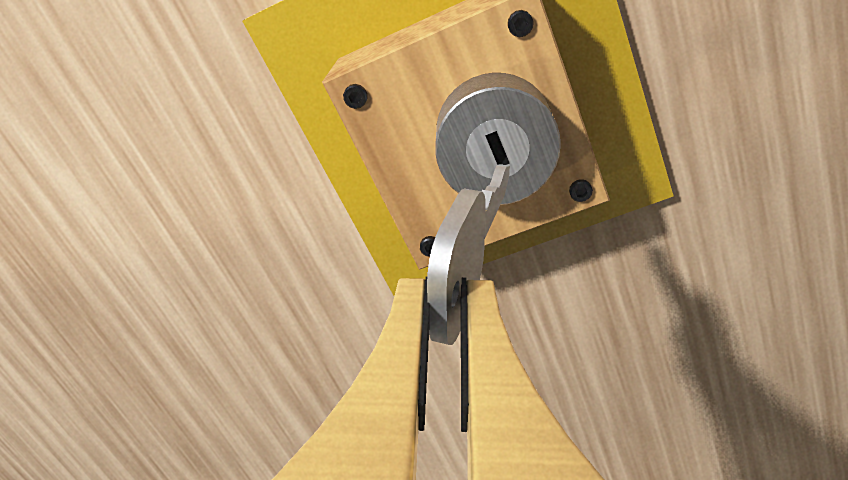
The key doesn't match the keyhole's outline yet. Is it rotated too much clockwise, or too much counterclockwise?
It's rotated too much clockwise.

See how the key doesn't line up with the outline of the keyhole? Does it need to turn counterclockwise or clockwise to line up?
counterclockwise

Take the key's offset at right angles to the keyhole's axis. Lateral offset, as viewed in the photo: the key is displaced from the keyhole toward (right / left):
Right

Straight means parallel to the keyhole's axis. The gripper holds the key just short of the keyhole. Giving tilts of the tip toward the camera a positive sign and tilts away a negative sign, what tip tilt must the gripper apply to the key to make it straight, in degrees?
-5°

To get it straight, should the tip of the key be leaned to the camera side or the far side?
Lean it 5° to the far side.

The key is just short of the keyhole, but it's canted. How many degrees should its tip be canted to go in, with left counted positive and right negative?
+19°

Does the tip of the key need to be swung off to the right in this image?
No.

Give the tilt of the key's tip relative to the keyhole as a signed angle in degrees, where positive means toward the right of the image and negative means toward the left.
+19°
